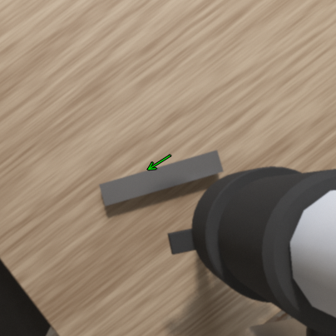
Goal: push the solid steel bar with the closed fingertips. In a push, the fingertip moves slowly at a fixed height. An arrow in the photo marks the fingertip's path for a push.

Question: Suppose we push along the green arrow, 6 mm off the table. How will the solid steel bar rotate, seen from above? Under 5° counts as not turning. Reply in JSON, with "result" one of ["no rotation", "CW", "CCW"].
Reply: {"result": "no rotation"}
